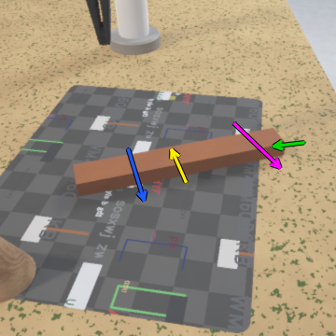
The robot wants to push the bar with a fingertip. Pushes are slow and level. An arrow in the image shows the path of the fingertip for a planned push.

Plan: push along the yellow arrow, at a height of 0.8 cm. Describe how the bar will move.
It slides, and turns clockwise by about 20° (seen from above).
